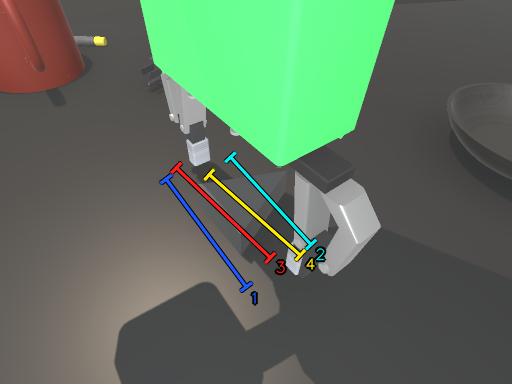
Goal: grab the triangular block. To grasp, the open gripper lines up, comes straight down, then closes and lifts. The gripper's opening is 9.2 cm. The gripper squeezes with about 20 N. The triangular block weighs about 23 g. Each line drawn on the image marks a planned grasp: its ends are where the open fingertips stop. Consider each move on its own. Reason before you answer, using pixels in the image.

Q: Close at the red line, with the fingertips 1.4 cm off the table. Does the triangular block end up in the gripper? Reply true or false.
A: Open fingertips: (176, 167) and (270, 257)
Way in: clear.
The fingers overlap it by 0.7 cm from their tips.
Width at the pads: 4.4 cm
Once gripped, the pads press on it about 5° from head-on.
Weight: about 23 g
Center of mass: (242, 205), 1.5 cm horizontally from the middle of where it's gripped
The pads can hold that.
Answer: true

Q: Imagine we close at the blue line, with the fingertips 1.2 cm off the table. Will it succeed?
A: Open fingertips: (166, 179) and (246, 286)
Way in: clear.
Between the pads: nothing. They close 0.6 cm to the side of it.
Answer: No.
